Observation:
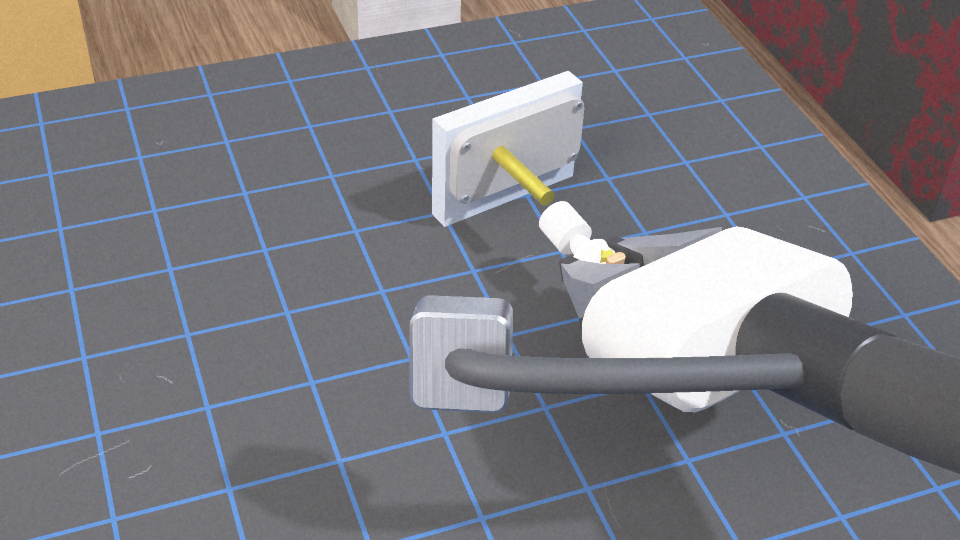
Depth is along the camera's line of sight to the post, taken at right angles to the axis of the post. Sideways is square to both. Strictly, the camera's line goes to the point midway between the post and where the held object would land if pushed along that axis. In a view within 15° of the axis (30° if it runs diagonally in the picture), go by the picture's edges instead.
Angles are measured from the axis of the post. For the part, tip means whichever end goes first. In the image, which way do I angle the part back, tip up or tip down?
Tip down

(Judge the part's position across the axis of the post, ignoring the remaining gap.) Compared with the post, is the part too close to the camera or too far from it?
Too far

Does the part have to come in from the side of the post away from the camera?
Yes

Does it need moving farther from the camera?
No.

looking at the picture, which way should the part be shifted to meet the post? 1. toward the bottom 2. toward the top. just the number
2

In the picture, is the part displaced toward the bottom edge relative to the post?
Yes

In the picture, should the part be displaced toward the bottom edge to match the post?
No
